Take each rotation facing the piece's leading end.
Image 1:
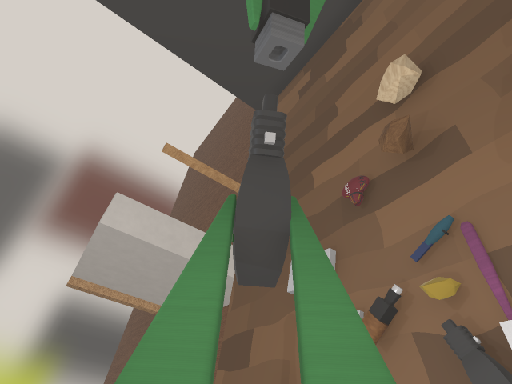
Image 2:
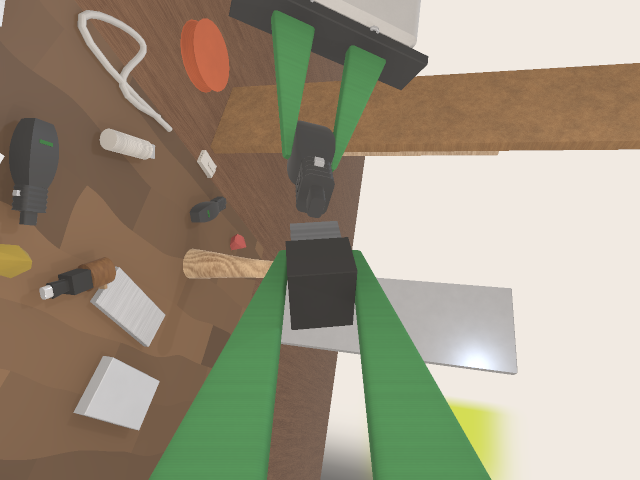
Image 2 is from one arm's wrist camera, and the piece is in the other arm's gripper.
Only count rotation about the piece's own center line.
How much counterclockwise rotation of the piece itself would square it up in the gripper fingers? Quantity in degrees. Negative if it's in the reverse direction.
-8
